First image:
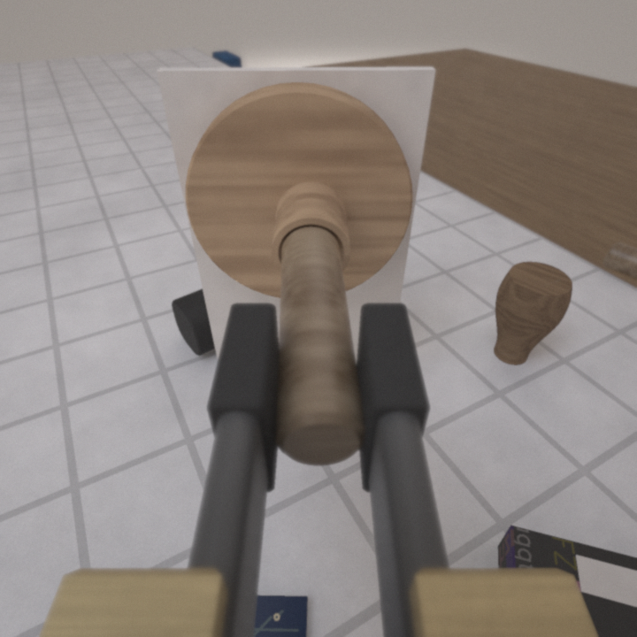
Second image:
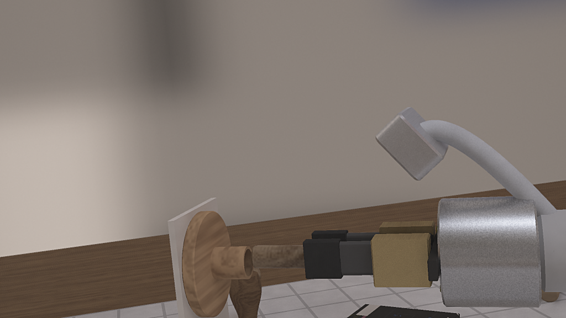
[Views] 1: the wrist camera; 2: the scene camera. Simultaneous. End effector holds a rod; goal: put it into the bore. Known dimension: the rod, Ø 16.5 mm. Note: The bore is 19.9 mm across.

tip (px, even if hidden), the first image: [310, 249]
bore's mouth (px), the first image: [311, 253]
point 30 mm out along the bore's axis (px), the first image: [311, 318]
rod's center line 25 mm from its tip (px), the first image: [313, 305]
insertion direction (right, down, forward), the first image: [-0.02, -0.65, 0.76]
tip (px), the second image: [253, 256]
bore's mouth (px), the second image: [248, 262]
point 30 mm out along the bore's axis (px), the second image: [287, 261]
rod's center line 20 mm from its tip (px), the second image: [280, 256]
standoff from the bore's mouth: 4.5 mm
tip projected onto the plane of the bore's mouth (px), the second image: [247, 257]
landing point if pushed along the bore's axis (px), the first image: [310, 241]
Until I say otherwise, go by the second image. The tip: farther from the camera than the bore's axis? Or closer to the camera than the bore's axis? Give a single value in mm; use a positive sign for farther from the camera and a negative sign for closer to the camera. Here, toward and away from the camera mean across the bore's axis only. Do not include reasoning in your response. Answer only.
-1.2
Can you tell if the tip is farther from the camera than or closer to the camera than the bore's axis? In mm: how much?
1.2 mm closer
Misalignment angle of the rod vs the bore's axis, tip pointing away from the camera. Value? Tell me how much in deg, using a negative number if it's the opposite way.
-2
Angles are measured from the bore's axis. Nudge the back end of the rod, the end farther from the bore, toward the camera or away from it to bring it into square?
Toward the camera
